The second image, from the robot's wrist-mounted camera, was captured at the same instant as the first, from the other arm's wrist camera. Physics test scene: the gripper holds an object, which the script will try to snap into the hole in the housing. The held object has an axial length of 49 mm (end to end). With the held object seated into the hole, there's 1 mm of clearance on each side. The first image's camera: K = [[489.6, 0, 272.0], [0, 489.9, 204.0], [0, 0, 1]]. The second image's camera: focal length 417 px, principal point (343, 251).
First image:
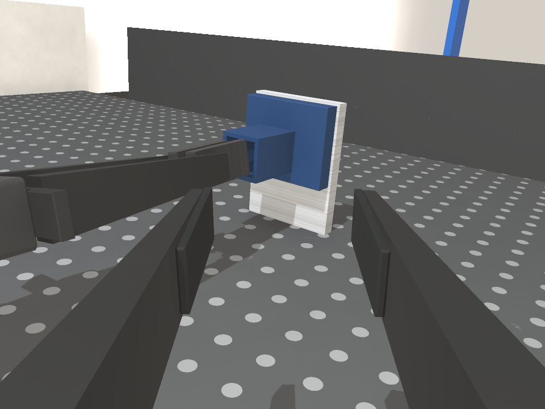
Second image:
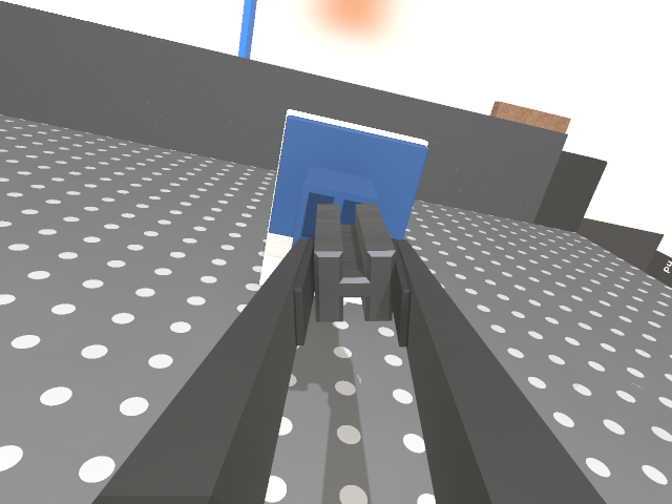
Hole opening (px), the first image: (239, 157)
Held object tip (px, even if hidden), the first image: (235, 156)
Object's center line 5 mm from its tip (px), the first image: (230, 158)
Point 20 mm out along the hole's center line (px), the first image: (219, 162)
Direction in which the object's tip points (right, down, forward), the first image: [0.56, -0.25, 0.79]
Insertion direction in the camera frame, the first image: [0.59, -0.23, 0.78]
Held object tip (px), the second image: (346, 230)
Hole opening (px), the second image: (333, 227)
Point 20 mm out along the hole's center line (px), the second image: (332, 244)
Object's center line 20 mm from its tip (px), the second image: (349, 250)
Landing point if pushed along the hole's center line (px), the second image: (346, 223)
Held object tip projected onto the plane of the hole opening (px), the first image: (245, 154)

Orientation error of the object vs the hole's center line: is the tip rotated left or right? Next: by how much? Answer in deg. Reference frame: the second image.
2° left

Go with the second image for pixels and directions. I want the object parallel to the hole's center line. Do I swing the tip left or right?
Right

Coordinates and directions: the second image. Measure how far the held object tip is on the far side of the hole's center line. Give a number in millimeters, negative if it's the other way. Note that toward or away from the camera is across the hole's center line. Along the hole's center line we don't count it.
-2

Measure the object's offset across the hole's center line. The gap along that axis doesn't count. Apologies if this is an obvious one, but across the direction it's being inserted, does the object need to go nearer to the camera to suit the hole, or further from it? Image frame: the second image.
further

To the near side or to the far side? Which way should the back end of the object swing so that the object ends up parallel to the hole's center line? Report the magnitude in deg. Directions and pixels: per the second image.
1° to the near side

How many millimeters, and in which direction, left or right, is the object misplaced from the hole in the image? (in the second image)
5 mm, right

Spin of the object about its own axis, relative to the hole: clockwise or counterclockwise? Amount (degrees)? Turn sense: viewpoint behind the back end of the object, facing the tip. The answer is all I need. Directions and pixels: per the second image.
12° counterclockwise

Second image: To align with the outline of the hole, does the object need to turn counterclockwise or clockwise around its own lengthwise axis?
Clockwise

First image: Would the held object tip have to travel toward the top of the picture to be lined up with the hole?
No

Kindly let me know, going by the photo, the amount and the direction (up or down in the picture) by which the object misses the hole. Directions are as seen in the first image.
Up, 1 mm
